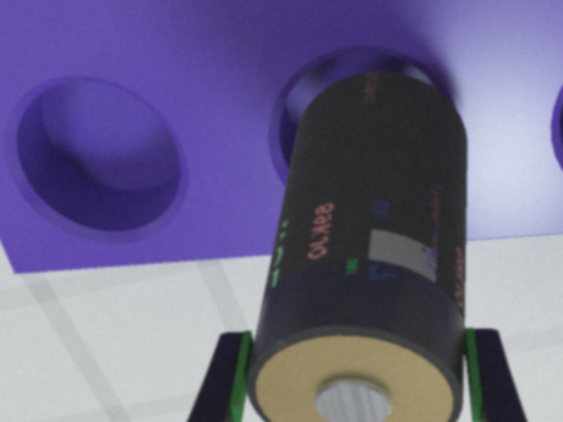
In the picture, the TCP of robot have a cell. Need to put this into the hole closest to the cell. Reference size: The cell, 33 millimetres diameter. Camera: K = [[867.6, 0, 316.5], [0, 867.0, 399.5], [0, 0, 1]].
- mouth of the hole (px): (363, 142)
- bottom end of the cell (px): (381, 147)
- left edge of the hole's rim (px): (278, 141)
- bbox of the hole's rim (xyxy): [278, 56, 449, 216]
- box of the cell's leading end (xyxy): [296, 70, 467, 213]
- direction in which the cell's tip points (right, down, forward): [0.11, -0.80, 0.59]
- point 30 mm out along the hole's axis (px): (360, 222)
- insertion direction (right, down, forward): [0.06, -0.68, 0.73]
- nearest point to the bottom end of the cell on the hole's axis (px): (362, 156)
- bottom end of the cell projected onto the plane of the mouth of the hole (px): (381, 132)
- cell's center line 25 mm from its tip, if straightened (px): (380, 216)
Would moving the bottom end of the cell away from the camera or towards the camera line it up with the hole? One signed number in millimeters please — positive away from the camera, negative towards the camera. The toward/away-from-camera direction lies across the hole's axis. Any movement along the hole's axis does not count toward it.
1.9
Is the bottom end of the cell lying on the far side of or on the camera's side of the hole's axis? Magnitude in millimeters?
1.9 mm to the camera's side
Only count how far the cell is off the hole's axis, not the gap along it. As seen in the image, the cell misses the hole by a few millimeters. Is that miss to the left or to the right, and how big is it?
To the right, 3.5 mm
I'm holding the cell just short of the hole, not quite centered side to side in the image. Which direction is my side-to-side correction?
Leftward.
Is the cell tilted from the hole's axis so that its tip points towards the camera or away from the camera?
towards
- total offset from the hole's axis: 4.0 mm
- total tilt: 11 degrees
